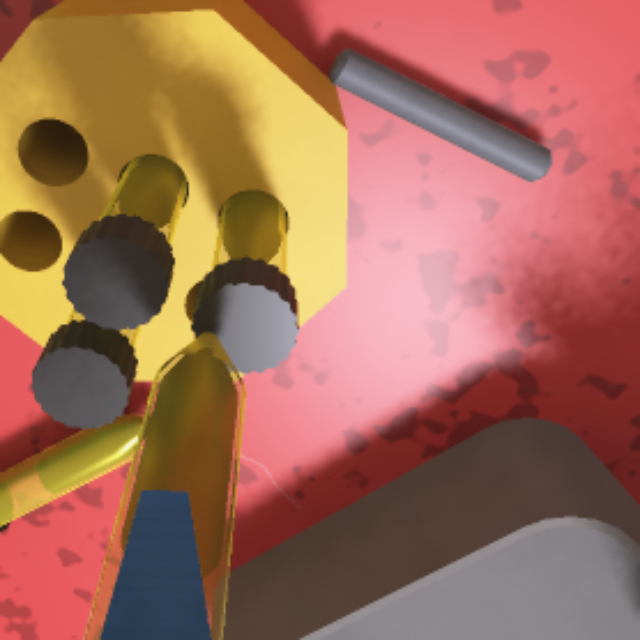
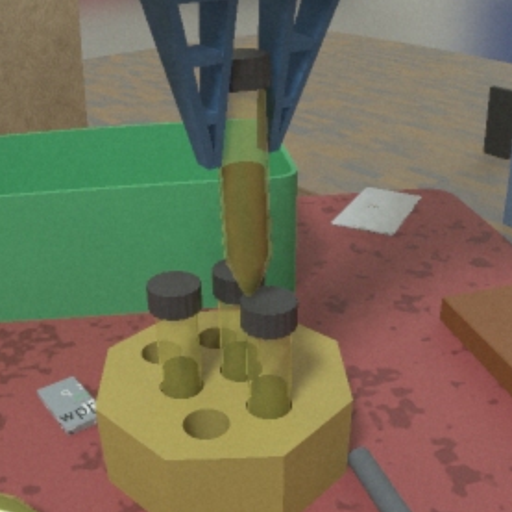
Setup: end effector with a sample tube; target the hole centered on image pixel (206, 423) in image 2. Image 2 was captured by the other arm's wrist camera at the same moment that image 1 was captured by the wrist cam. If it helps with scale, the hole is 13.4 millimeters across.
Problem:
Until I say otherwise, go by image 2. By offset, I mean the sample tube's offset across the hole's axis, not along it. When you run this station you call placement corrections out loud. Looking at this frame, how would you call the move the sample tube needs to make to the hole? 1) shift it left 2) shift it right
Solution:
1
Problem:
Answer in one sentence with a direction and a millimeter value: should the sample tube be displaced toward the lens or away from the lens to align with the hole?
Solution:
It should be displaced 10 mm toward the lens.
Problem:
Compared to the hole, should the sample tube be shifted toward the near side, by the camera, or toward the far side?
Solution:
Toward the near side, 10 mm.
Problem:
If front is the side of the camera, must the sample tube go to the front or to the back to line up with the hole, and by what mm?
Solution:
To the front, 10 mm.
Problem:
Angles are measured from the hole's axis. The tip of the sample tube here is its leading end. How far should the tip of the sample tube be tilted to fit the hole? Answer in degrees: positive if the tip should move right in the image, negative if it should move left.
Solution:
-2°
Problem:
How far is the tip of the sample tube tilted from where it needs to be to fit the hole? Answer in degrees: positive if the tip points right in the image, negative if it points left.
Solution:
+2°
